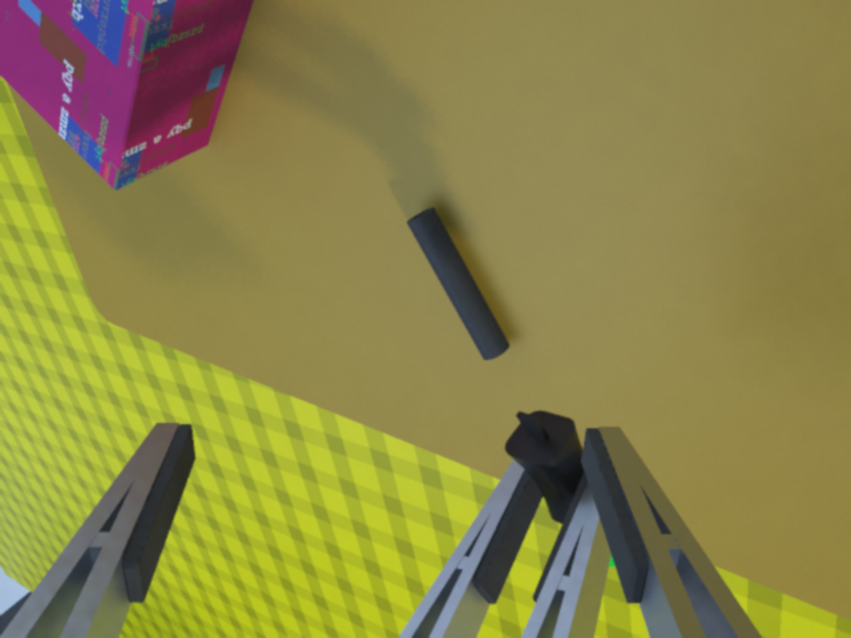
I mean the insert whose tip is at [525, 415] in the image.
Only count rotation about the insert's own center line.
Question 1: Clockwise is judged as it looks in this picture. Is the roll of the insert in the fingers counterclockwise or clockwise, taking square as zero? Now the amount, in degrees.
13 degrees clockwise
